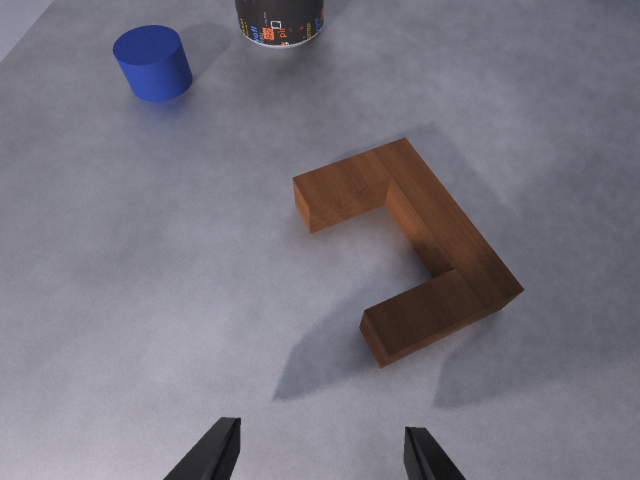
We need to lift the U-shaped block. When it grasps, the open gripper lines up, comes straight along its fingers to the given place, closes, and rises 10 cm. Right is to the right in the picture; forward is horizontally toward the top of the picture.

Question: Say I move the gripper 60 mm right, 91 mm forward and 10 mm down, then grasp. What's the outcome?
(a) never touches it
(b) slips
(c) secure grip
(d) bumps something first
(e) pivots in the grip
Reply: c

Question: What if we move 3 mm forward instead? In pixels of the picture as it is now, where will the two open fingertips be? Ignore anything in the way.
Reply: (241, 426) and (403, 434)

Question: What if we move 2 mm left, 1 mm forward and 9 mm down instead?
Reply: (239, 432) and (393, 441)
